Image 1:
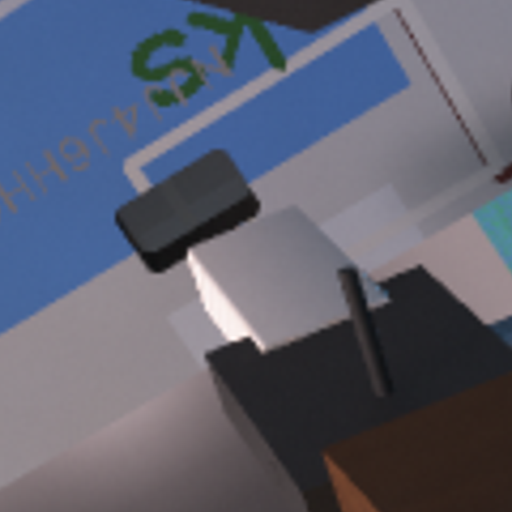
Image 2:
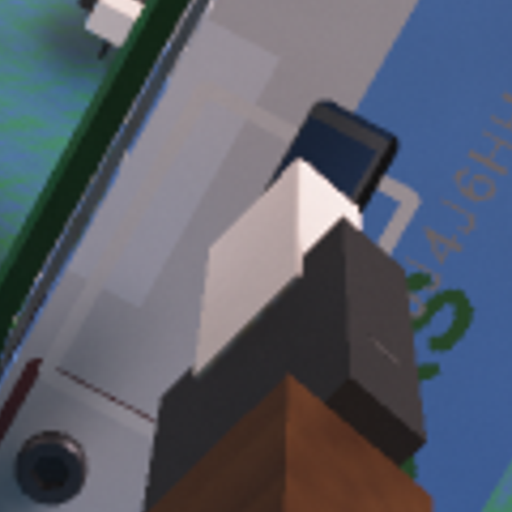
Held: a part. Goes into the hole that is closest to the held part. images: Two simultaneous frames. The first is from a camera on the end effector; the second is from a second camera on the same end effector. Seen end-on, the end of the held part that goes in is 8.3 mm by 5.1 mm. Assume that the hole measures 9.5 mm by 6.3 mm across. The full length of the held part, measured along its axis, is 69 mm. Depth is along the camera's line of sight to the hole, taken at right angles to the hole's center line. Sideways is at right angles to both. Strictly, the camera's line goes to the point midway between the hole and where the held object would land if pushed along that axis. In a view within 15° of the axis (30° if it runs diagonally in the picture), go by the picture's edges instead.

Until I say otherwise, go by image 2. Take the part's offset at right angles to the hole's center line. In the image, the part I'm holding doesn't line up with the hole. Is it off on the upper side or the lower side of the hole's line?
lower

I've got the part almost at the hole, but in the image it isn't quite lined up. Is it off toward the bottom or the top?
bottom

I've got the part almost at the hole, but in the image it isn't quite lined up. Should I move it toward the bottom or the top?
top

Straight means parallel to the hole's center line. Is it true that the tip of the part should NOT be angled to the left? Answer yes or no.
no

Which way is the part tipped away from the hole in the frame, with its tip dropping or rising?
rising

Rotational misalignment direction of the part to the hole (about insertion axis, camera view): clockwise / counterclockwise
clockwise

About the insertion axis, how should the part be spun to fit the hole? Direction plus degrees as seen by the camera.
CCW 13°

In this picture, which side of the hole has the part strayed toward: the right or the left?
It has strayed toward the left.

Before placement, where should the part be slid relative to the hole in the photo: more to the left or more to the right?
It should be slid more to the right.
